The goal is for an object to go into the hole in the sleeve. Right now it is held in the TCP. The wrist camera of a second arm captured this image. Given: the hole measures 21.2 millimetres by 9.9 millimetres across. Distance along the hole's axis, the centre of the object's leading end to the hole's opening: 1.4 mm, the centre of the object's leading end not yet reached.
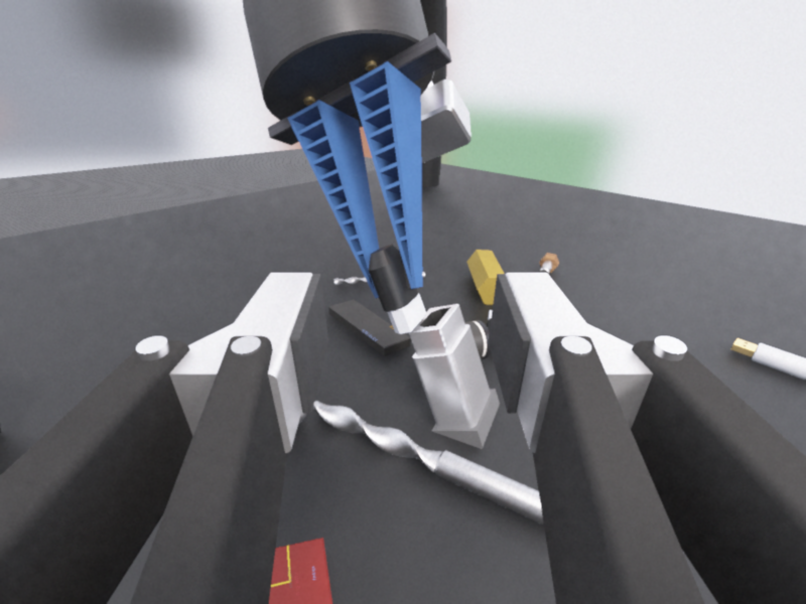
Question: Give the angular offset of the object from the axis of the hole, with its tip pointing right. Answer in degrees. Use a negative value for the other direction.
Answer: 1
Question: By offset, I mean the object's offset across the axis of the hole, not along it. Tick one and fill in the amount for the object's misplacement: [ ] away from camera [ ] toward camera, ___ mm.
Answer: Toward camera, 3.1 mm
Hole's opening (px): (434, 317)
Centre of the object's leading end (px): (410, 324)
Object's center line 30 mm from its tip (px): (387, 263)
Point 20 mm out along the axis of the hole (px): (421, 277)
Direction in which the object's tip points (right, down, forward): [0.34, 0.91, 0.23]
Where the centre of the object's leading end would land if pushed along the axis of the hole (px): (411, 327)
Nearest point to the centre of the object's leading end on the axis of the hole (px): (433, 314)
